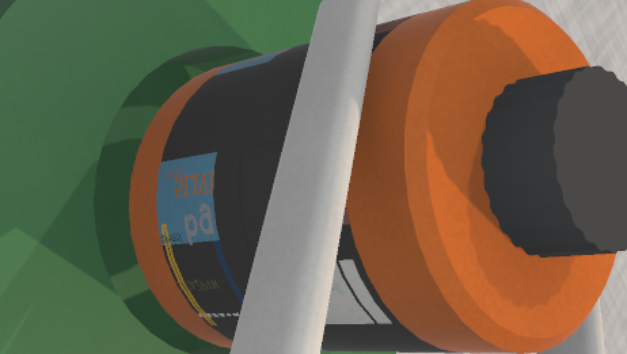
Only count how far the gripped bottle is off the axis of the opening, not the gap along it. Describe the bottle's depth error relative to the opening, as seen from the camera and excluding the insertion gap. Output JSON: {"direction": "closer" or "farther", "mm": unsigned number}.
{"direction": "farther", "mm": 0.7}
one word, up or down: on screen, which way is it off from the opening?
down
